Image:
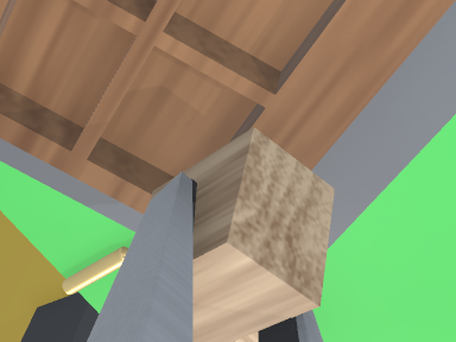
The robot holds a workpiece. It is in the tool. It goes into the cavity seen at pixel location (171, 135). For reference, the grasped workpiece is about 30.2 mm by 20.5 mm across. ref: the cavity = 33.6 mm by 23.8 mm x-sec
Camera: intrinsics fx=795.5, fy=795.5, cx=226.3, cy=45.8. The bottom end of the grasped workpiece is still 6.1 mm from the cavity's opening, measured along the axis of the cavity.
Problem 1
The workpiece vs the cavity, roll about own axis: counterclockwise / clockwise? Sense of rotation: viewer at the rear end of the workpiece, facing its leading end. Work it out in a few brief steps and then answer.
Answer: Across its leading end, its midline runs from (200, 160) to (278, 217)
Matched to the cavity, that would run from (193, 166) to (286, 211)
So it's rolled about 15° clockwise
So: Clockwise
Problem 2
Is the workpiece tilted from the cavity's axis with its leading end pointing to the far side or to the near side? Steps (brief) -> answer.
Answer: If it were straight, the workpiece would be seen about 43° from end-on
It's seen about 52° from end-on
Its rear end leans 52 - 43 = 9° to the far side, so its leading end points to the near side
So: Near side
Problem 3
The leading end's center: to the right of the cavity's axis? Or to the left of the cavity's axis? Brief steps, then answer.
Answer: Leading end at (240, 189), cavity at (171, 135)
Gap along the axis ≈ 6.1 mm
Pushed straight in, it lands at (245, 168)
Its miss has a component of 80.9 px right
Scale that way ≈ 5.06 px/mm
Offset = 80.9 / 5.06 = 16.0 mm
So: Right
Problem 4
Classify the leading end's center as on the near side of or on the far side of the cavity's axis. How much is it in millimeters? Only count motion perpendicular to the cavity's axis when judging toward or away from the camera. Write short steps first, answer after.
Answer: Leading end at (240, 189), cavity at (171, 135)
Gap along the axis ≈ 6.1 mm
Pushed straight in, it lands at (245, 168)
Its miss has a component of 9.1 px to the far side
Scale that way ≈ 3.86 px/mm
Offset = 9.1 / 3.86 = 2.4 mm
So: 2.4 mm to the far side
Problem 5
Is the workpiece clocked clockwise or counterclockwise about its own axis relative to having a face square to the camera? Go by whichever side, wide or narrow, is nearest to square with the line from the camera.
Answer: Clockwise
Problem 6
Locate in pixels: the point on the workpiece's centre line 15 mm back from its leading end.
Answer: (225, 255)
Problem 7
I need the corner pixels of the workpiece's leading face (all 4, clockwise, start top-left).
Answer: (153, 190), (254, 126), (334, 188), (229, 243)
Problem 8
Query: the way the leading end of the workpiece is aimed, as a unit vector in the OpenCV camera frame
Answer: [0.20, -0.65, 0.74]
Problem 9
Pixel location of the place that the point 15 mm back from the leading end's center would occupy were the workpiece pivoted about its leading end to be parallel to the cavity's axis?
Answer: (226, 246)
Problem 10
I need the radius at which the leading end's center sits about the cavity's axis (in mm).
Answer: 16.2
